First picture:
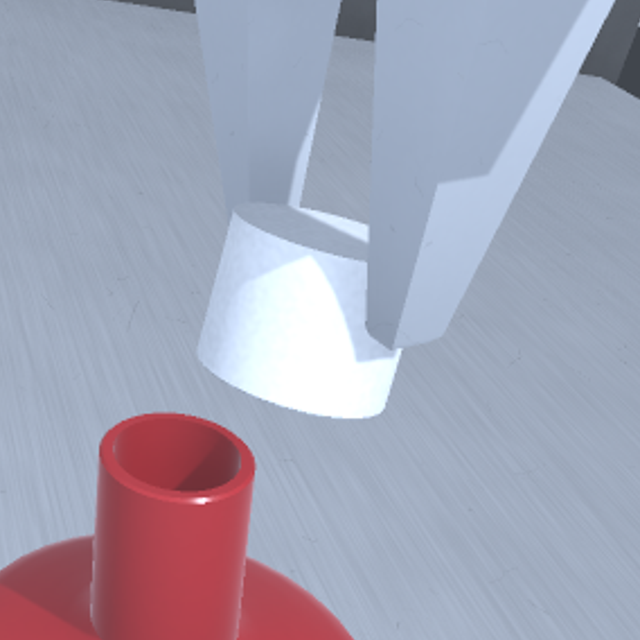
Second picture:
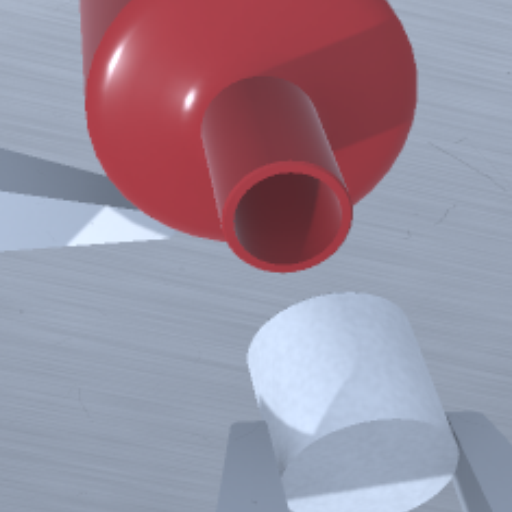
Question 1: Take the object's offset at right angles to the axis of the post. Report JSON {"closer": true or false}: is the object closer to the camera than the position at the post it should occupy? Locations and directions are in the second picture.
{"closer": false}
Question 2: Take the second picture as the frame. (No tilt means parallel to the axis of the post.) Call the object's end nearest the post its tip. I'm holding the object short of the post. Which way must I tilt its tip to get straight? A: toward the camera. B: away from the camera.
B
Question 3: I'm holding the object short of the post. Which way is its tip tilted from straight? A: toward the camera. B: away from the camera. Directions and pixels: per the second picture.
A
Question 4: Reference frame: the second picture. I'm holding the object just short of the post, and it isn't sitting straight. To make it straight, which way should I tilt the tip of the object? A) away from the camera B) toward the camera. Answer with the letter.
A
